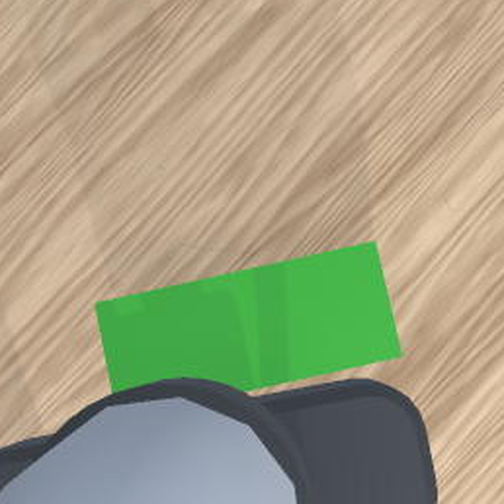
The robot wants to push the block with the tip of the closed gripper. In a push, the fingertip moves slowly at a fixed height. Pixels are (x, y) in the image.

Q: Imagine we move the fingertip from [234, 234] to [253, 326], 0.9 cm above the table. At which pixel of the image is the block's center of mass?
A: [251, 330]

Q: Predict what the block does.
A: It slides along with almost no turn.
